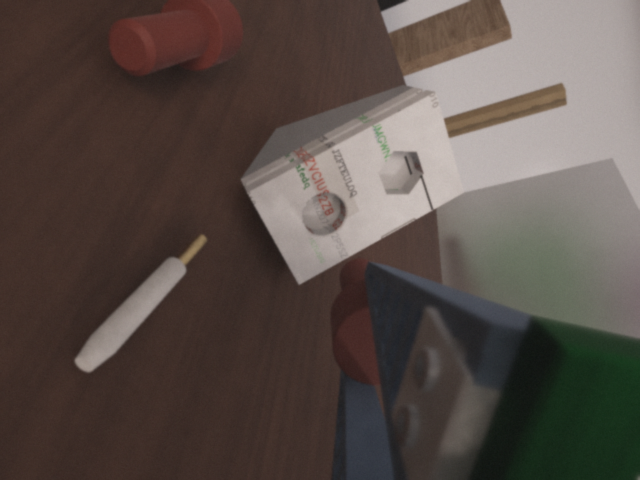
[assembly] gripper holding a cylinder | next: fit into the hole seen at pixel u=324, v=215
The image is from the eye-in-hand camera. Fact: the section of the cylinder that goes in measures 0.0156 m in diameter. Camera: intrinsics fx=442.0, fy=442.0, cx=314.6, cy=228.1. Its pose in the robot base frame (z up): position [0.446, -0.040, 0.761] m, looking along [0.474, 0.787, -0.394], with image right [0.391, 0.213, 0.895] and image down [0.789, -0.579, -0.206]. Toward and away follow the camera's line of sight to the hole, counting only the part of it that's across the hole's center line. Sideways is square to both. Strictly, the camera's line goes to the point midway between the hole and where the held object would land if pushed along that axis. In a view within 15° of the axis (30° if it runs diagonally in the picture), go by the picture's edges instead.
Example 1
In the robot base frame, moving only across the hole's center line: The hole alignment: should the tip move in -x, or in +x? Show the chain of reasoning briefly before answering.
Move right ≈ 5.0 mm, along [-0.21, 0.51, 0.83]
Move away from the camera ≈ -16.7 mm, along [0.98, 0.11, 0.18]
x: 5.0 × -0.21 + -16.7 × 0.98 = -17.4 mm
Final answer: -x

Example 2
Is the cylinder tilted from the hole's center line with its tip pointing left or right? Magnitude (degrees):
Right, 8°

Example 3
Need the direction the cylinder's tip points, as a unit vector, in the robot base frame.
[0.26, 0.91, -0.33]

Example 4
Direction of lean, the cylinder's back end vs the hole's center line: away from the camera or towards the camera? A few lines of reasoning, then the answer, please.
Tip at [359, 275]
30 mm back along its center line: [367, 307]
If it were straight, that would be at [392, 317]
The difference has a component of 20.4 px towards the camera
At about 2.28 px/mm, that's 20.4 / 2.28 = 8.9 mm
Its back end leans asin(8.9 / 30) = 17° that way, so its tip points away from the camera
Final answer: Towards

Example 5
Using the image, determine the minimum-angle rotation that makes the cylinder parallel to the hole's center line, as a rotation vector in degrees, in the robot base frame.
[-12, 8, 13]

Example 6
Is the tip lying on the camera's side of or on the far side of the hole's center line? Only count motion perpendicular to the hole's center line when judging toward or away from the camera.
Far side
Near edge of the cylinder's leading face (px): [350, 264]
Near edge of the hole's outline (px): [311, 199]
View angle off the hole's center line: 28°
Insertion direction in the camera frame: [-0.29, -0.38, 0.88]
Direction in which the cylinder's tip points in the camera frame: [0.00, -0.25, 0.97]
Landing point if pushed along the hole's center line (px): [337, 247]
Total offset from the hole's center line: 17.4 mm
